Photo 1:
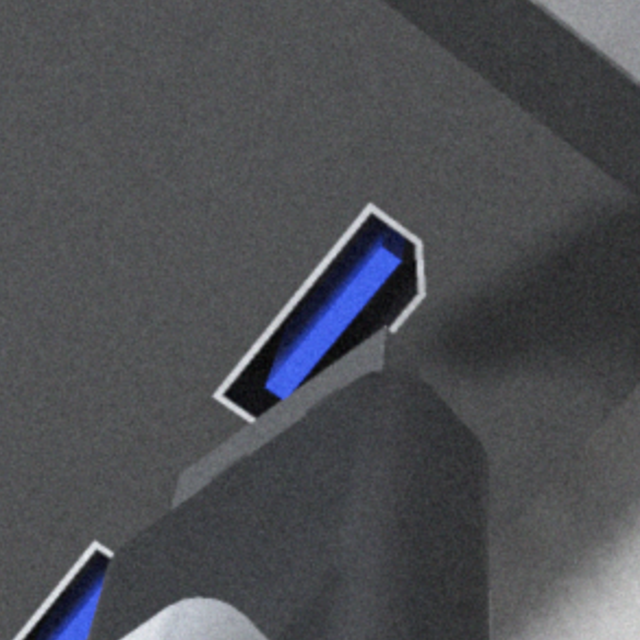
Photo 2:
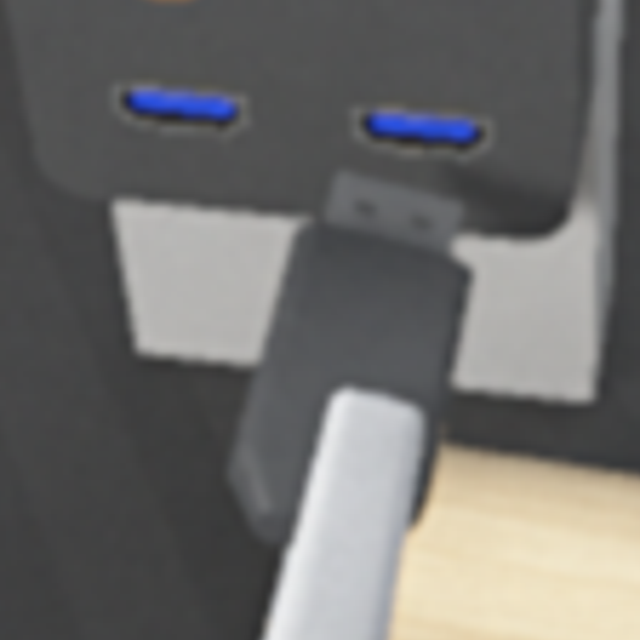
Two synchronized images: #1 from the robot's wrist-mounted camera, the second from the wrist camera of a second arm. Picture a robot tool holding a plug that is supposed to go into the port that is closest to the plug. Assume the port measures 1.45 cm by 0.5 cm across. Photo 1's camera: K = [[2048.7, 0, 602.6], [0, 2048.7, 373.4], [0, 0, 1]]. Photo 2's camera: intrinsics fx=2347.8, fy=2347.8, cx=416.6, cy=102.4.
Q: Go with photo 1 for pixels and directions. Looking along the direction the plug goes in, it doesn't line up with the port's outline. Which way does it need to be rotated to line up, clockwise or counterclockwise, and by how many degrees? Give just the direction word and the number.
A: counterclockwise 14
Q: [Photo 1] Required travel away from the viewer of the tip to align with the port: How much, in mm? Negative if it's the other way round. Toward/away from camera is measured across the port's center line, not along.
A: -1.3
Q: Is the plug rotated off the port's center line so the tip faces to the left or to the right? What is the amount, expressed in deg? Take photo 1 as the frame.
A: 3 degrees left
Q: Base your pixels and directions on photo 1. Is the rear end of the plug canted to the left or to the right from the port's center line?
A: right
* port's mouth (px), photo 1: [330, 330]
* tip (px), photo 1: [310, 428]
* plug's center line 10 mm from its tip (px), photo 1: [295, 528]
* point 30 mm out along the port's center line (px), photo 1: [250, 610]
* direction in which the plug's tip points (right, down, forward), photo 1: [-0.06, -0.46, 0.89]
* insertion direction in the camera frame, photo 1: [0.00, -0.42, 0.91]
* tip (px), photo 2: [396, 198]
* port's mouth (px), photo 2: [421, 133]
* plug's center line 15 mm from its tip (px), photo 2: [371, 305]
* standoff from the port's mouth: 9.7 mm
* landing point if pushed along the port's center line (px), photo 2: [412, 137]
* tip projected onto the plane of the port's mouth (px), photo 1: [331, 351]
